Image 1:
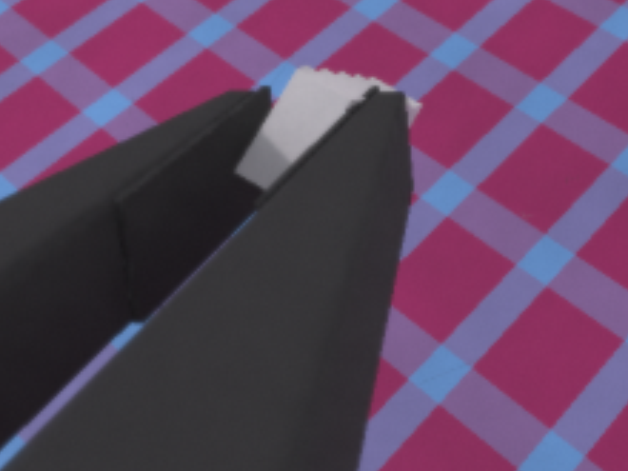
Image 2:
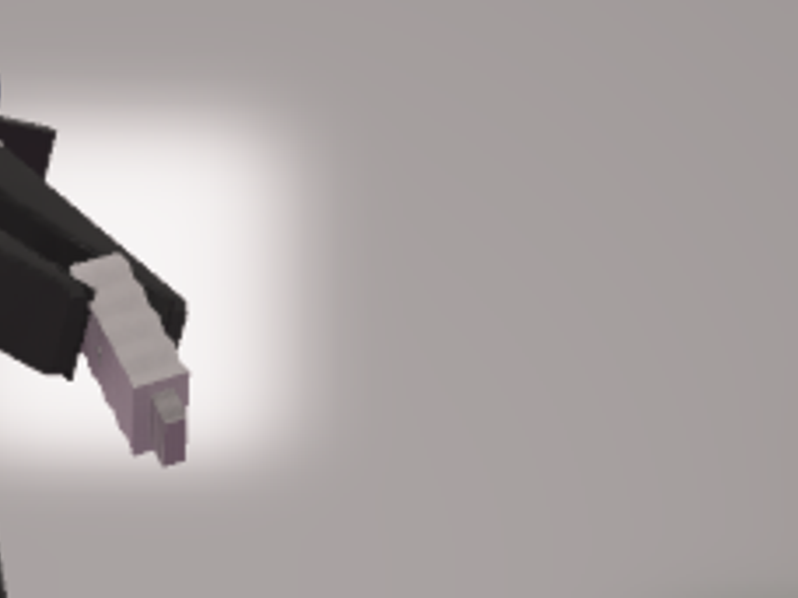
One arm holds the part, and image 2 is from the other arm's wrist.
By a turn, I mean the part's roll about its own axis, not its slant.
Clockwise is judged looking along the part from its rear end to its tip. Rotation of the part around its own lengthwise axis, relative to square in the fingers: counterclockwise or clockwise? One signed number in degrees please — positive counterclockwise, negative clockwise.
-28
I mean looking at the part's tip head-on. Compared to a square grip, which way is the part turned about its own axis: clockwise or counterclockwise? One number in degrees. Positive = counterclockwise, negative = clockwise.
28
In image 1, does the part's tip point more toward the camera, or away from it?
Away
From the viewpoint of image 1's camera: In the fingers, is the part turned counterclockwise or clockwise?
Clockwise
